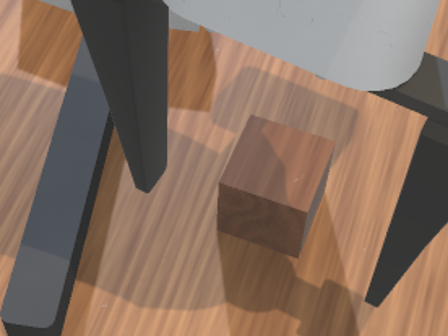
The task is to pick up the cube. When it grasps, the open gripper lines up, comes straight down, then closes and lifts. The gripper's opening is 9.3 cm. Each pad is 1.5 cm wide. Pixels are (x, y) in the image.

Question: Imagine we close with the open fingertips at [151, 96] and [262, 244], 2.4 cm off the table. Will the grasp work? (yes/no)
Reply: no
